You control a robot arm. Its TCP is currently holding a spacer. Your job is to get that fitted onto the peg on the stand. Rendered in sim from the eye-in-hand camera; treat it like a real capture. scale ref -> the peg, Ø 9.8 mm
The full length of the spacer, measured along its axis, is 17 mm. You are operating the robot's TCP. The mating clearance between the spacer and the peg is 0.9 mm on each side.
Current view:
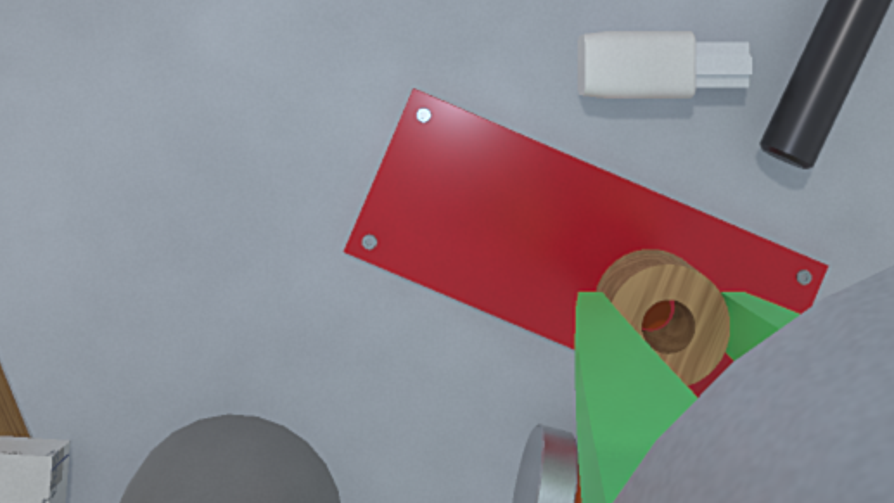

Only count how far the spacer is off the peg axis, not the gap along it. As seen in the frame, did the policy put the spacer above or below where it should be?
Above
